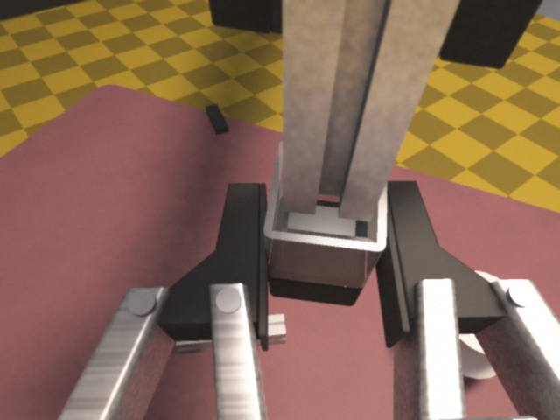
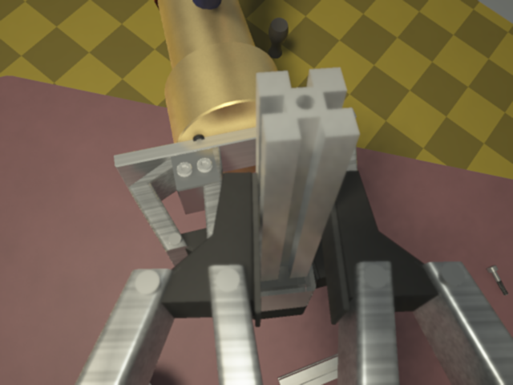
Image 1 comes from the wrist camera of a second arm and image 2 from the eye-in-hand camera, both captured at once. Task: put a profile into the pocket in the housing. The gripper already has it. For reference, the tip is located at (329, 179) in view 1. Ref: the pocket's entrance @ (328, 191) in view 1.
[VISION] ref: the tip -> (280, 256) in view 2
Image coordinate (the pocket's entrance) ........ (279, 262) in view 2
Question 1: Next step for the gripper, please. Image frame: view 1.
It's lined up and straight, so guide it straight in.
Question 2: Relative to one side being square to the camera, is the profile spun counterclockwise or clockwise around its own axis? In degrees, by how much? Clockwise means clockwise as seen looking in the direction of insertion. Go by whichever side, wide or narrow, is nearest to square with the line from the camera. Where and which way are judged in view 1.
counterclockwise, 4 degrees
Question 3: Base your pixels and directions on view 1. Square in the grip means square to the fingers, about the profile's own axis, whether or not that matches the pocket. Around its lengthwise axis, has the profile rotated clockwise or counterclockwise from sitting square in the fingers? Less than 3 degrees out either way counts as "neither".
counterclockwise
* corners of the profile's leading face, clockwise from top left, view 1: (293, 141), (373, 149), (370, 221), (282, 211)
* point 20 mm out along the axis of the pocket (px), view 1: (341, 122)
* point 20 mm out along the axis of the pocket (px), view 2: (283, 239)
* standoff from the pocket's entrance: 4.7 mm
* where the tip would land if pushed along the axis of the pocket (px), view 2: (279, 261)
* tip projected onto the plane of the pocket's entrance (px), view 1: (327, 192)
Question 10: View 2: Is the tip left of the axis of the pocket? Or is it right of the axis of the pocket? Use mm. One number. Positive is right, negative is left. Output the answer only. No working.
0.1
